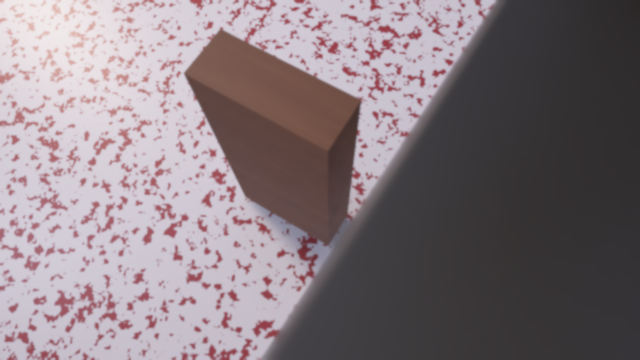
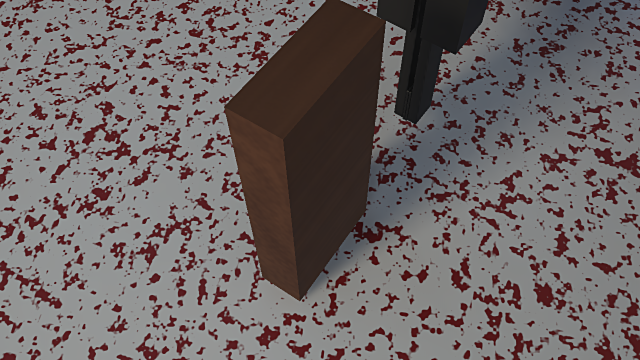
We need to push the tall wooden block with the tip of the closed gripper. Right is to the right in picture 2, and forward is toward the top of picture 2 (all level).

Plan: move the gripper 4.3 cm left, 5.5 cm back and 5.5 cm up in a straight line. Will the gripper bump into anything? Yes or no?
Yes
